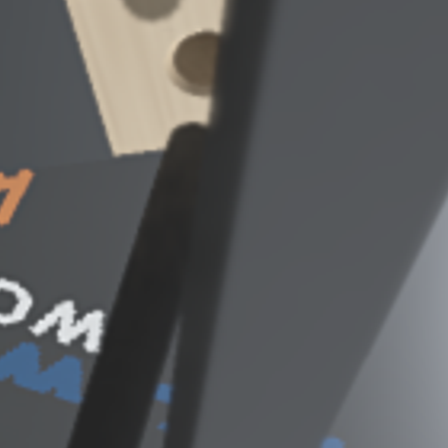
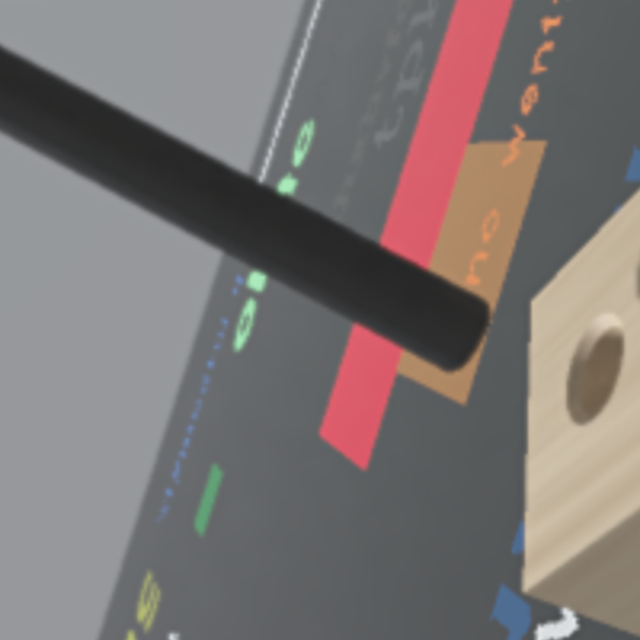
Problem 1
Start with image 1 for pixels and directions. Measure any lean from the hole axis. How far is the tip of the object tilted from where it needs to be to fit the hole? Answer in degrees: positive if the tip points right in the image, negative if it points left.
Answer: +10°
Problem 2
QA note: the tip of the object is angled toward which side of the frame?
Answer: Right
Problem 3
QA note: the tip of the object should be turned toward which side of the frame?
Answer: Left
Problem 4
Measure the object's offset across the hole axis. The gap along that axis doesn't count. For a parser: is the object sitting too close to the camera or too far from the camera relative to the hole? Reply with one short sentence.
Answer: It is too far from the camera.
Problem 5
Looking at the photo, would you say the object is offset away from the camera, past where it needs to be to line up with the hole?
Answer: Yes
